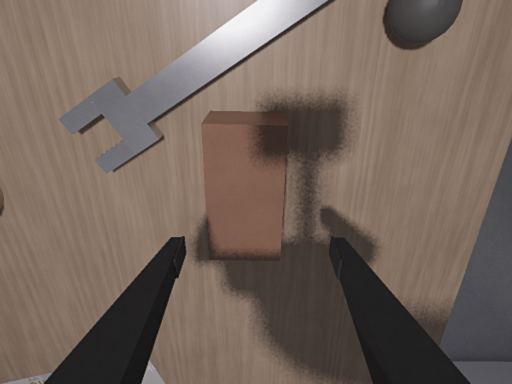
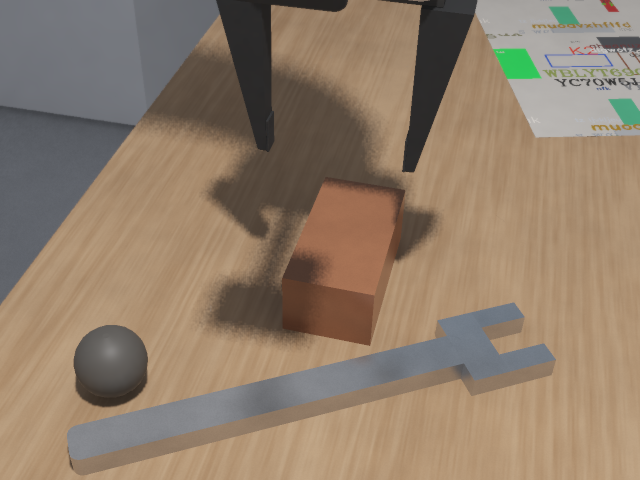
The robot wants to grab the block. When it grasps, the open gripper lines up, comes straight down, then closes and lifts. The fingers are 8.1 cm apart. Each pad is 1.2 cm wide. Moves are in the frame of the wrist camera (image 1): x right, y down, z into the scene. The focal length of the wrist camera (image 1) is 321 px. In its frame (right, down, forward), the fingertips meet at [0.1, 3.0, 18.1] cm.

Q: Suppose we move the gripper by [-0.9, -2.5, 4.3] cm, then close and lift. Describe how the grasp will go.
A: The fingers miss it, and close on air.

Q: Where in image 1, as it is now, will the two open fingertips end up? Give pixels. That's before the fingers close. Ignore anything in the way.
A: [186, 199] and [302, 199]

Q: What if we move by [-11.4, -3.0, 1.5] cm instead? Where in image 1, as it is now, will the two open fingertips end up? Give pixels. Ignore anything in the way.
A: [4, 191] and [136, 192]

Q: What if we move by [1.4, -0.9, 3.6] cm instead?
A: [218, 222] and [338, 222]

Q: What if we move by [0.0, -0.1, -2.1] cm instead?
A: [176, 249] and [339, 250]

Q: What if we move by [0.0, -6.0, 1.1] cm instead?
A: [189, 141] and [325, 142]

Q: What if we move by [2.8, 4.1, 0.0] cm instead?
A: [235, 316] and [379, 316]

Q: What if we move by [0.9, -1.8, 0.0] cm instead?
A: [201, 212] and [345, 213]

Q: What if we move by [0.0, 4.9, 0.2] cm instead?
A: [186, 330] and [328, 330]

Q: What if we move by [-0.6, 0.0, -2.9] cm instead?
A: [160, 254] and [331, 255]
